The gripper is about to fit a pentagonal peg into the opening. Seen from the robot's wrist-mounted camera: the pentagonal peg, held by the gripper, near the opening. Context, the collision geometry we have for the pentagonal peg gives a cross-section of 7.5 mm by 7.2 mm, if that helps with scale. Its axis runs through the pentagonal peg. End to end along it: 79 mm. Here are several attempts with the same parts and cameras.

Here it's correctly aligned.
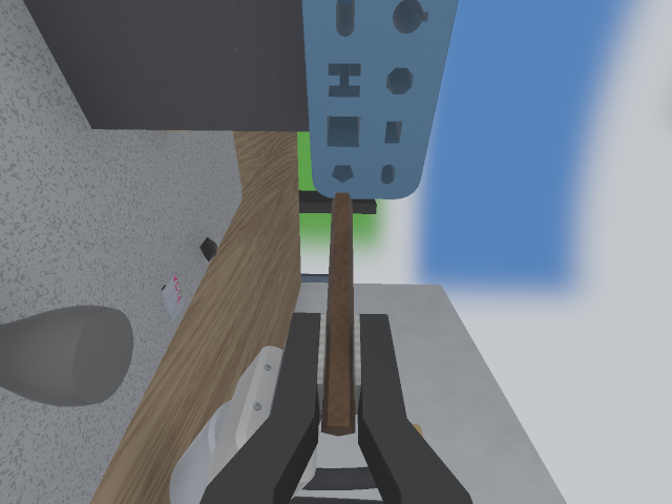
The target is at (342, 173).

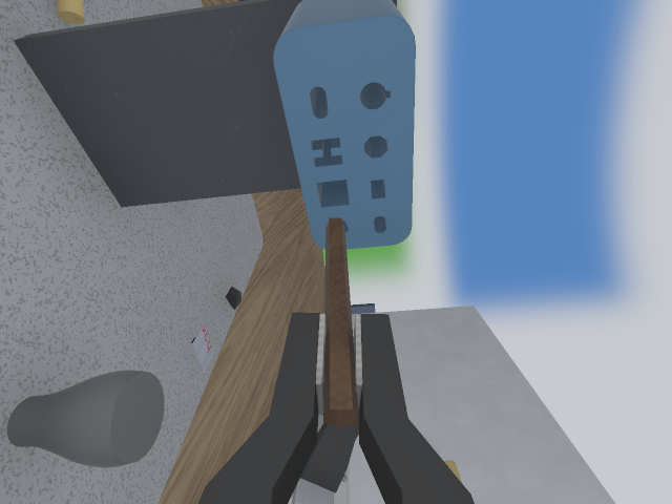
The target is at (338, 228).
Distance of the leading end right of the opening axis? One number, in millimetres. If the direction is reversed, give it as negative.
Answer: -1
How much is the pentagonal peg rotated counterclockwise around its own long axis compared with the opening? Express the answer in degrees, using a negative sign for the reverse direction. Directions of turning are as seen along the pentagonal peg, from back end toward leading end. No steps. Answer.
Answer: -7
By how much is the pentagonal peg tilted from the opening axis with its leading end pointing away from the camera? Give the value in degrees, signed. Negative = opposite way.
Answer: 8
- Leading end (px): (335, 224)

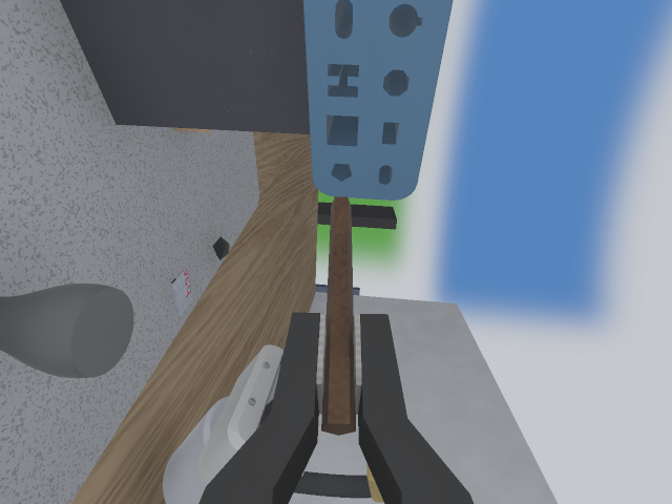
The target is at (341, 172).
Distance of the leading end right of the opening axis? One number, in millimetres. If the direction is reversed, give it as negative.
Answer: 2
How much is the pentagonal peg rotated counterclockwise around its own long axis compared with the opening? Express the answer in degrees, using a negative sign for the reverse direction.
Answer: 0
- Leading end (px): (341, 203)

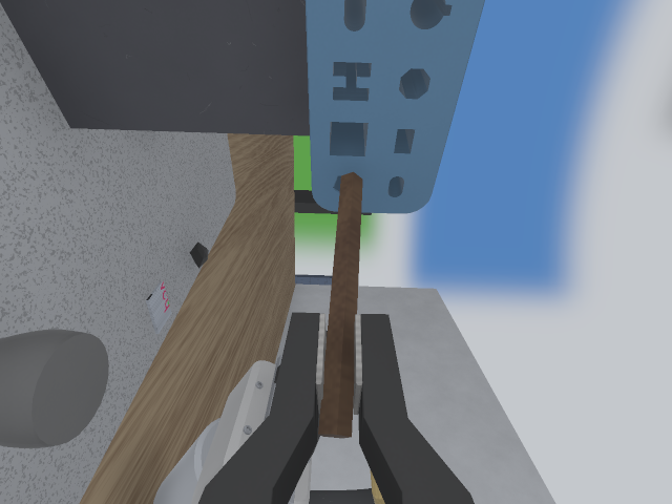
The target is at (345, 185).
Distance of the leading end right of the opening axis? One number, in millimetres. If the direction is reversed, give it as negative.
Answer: 2
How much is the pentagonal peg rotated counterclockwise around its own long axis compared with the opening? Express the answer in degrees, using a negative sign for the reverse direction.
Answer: 29
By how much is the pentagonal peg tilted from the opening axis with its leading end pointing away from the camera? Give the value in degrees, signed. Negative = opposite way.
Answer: -10
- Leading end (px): (351, 180)

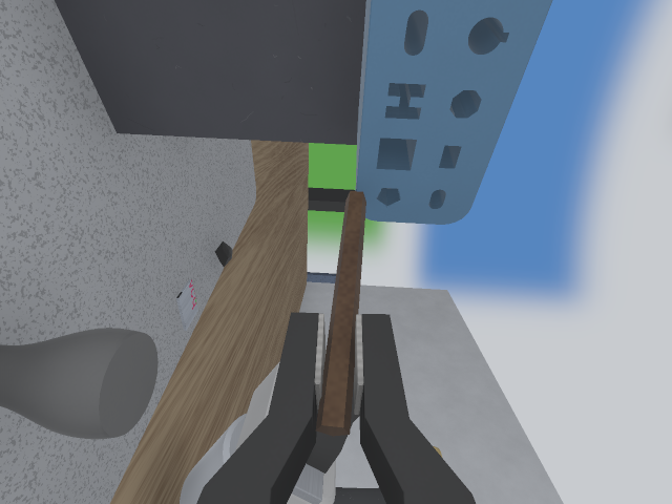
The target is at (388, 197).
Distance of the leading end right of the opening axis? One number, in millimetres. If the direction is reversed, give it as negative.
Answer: -12
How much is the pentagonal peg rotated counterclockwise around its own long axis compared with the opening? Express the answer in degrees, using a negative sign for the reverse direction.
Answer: 1
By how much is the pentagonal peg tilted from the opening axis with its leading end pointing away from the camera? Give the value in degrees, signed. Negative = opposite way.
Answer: 0
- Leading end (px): (356, 198)

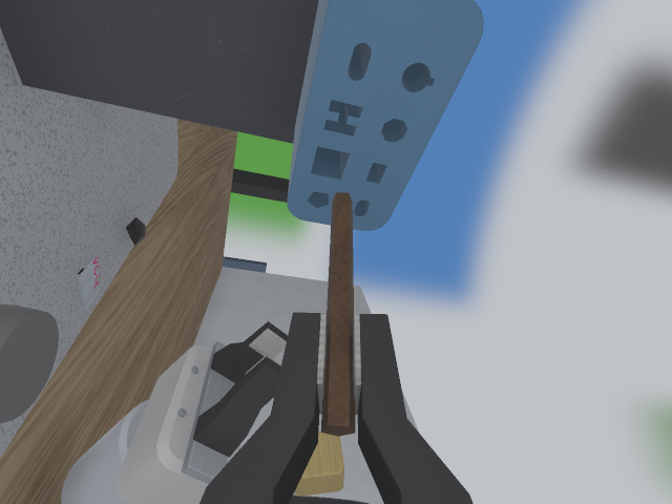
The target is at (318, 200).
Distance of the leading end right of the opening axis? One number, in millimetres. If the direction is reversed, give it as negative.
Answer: 9
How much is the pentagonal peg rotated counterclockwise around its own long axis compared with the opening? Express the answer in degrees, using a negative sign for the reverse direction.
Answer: 15
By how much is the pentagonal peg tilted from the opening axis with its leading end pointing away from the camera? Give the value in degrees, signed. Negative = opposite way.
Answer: 2
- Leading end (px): (342, 199)
